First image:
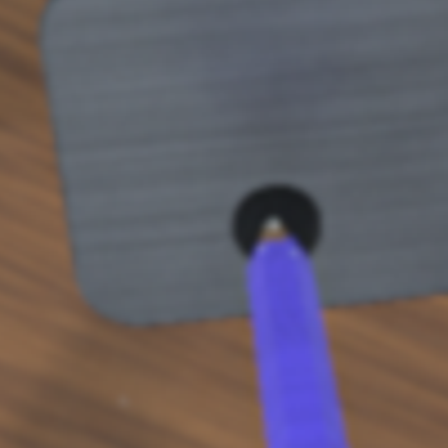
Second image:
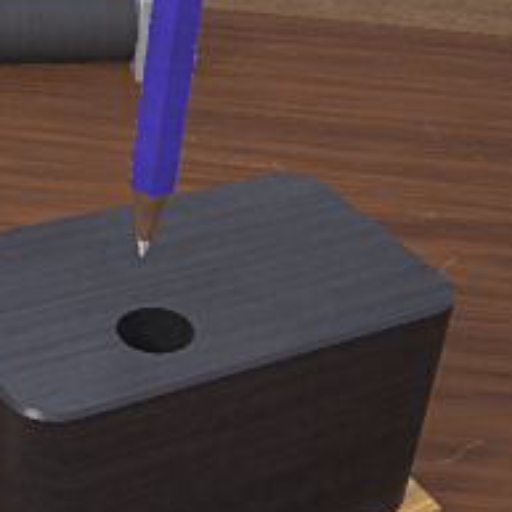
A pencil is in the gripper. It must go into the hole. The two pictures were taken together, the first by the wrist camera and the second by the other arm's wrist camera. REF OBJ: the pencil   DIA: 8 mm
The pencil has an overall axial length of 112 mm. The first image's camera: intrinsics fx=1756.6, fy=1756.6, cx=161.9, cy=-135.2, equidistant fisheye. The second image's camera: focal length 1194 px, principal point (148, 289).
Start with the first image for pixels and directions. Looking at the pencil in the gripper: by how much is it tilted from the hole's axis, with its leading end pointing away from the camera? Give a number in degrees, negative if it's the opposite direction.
-0.9
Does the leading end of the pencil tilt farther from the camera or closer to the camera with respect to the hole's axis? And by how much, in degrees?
closer, 0.9 deg
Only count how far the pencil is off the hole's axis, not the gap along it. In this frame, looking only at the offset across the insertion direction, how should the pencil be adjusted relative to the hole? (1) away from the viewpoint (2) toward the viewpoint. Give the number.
1
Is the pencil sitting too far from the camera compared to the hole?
No
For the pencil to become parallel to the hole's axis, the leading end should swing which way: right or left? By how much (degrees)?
right, 2.7 deg
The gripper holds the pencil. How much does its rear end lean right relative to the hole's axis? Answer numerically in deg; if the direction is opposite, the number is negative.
2.7
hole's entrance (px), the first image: (277, 226)
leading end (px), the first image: (272, 223)
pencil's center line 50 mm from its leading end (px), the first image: (302, 413)
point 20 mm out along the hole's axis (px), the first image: (280, 287)
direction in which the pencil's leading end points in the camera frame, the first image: [-0.01, -0.22, 0.98]
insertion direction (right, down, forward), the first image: [0.04, -0.21, 0.98]
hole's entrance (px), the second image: (155, 329)
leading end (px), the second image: (142, 254)
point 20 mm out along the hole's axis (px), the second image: (164, 226)
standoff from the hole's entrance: 11.6 mm
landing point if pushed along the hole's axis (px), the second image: (137, 312)
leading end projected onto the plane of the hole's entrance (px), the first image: (270, 190)
